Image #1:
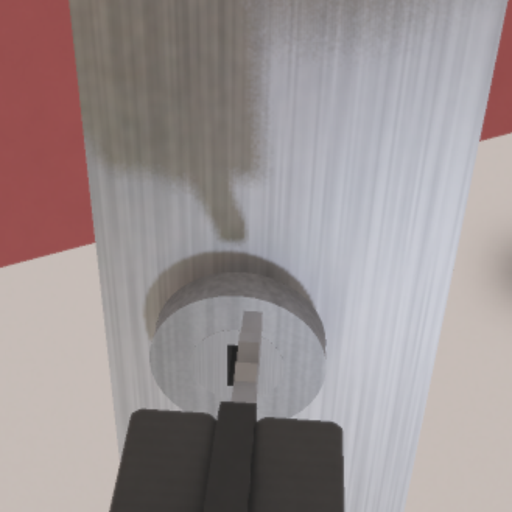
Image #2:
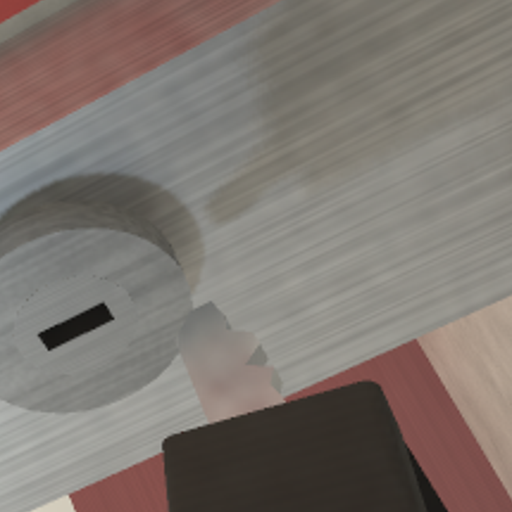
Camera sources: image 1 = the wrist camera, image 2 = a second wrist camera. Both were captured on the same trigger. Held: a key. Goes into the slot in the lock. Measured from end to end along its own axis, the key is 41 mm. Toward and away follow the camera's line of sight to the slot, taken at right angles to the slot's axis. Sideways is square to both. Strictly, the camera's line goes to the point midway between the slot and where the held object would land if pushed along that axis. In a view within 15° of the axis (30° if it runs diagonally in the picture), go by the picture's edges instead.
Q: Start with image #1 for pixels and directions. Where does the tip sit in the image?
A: (253, 318)
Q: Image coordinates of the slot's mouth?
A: (237, 365)
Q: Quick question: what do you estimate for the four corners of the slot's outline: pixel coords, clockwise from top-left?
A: (227, 344), (247, 345), (246, 386), (227, 385)
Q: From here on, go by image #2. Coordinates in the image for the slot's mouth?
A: (75, 326)
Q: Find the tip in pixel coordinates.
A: (205, 313)
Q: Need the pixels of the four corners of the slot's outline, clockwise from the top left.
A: (36, 334), (103, 301), (114, 318), (48, 350)
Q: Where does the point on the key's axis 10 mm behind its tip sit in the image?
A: (235, 378)
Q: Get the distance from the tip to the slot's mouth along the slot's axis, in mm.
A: 4.5 mm
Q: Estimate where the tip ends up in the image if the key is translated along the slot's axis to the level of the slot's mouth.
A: (193, 287)
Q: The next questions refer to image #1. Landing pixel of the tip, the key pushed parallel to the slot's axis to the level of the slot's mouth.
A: (255, 296)
